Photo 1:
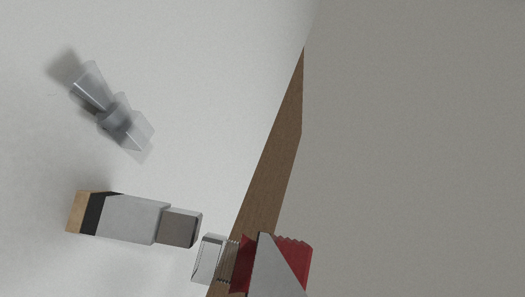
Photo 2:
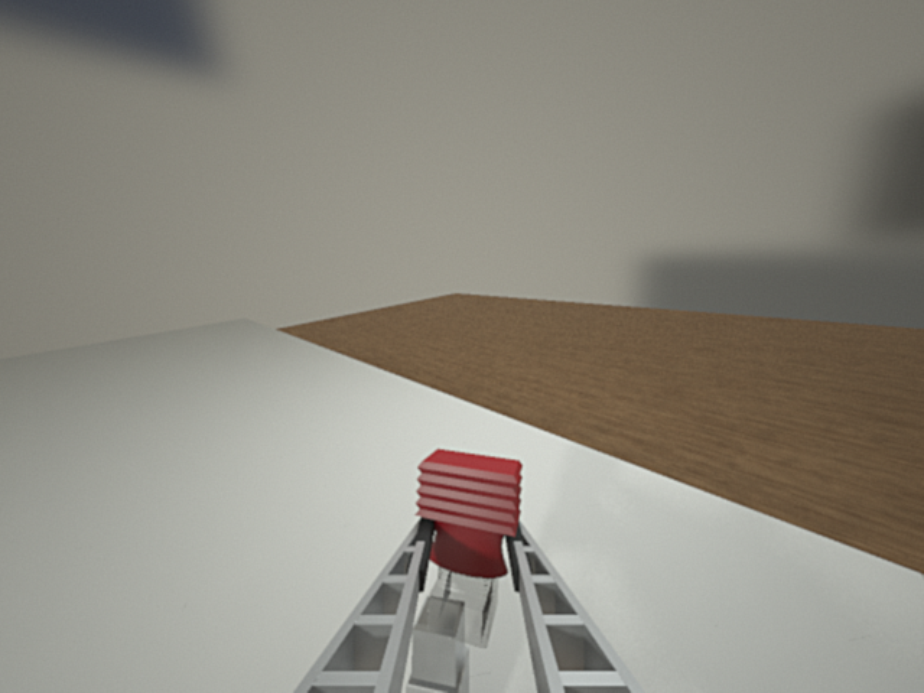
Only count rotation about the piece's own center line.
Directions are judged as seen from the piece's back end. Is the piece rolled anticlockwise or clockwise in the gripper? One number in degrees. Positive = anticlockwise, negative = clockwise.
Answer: -16
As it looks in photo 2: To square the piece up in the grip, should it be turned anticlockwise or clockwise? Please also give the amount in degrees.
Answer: Anticlockwise, 16°
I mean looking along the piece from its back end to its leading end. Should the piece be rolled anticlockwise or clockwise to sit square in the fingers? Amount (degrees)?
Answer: Anticlockwise, 16°
